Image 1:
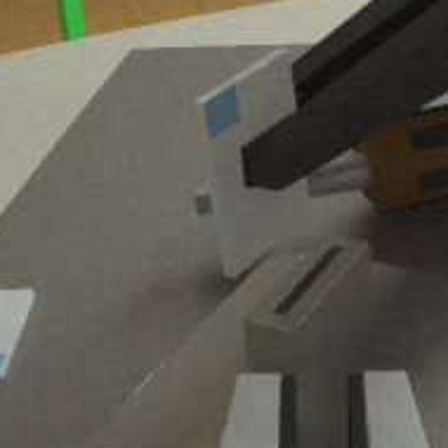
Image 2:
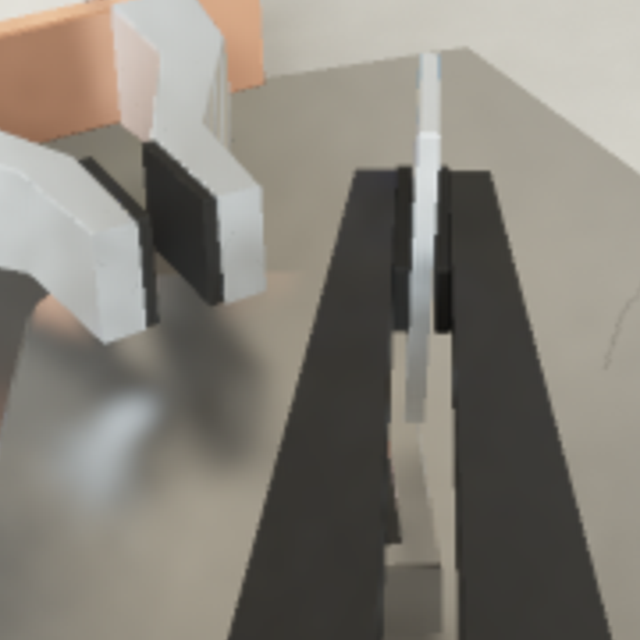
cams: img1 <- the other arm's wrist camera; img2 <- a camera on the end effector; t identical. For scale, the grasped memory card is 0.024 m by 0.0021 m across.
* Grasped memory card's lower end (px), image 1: (269, 243)
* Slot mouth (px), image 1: (309, 278)
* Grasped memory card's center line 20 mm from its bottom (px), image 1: (253, 140)
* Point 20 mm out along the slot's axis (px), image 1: (301, 180)
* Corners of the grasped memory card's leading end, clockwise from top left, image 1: (224, 277), (301, 211), (310, 213), (234, 279)
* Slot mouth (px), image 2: (381, 473)
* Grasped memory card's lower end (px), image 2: (414, 365)
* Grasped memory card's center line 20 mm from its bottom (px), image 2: (423, 197)
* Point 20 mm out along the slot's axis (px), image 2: (380, 308)
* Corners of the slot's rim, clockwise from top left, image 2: (362, 412), (383, 411), (402, 542), (378, 543)
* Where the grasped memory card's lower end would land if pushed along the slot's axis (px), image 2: (414, 441)
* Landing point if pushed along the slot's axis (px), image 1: (274, 289)
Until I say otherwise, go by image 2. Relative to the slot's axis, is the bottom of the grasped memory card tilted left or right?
Left
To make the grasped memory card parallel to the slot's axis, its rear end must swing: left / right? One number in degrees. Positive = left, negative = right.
3
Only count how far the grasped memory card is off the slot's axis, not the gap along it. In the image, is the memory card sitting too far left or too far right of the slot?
Right
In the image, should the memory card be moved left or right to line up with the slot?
Left
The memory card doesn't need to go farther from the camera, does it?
No, it doesn't.
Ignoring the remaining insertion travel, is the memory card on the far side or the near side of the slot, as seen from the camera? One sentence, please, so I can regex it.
It is on the far side.
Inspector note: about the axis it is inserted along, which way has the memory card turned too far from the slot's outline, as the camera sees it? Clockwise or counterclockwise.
clockwise
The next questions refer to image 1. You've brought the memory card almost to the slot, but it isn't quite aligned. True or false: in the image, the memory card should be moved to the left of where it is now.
False
